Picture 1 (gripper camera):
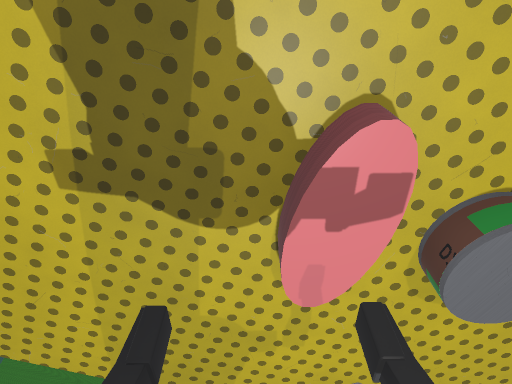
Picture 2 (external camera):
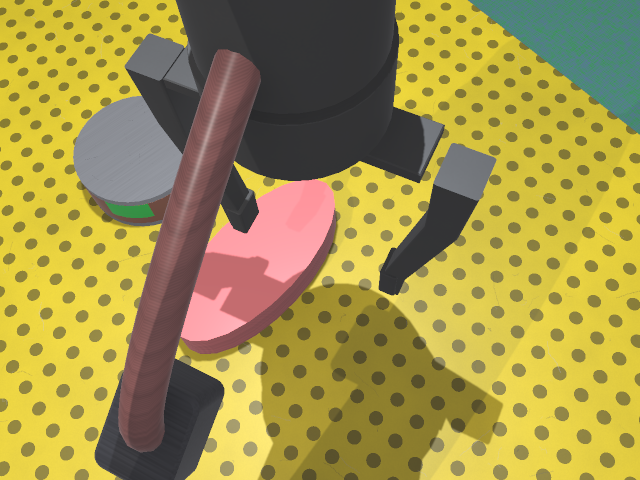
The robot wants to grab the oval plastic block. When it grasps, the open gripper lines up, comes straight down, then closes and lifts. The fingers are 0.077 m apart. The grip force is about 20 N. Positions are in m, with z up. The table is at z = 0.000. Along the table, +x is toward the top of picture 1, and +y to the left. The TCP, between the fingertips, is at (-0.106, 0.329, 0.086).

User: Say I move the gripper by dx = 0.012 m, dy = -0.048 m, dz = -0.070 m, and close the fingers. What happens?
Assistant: It's held firmly, and lifts cleanly.

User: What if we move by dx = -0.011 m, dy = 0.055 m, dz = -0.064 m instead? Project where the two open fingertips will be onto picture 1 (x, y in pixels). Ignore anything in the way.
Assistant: (105, 237) and (232, 235)

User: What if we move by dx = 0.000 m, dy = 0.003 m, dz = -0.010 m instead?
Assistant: (168, 297) and (344, 294)

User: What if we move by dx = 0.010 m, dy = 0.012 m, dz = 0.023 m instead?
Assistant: (112, 356) and (344, 353)

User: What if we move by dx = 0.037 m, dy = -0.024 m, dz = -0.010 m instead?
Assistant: (226, 231) and (430, 228)

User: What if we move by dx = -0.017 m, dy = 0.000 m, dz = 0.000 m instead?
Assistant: (175, 341) and (350, 339)

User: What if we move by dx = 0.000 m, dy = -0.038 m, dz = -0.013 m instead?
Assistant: (262, 291) and (434, 288)
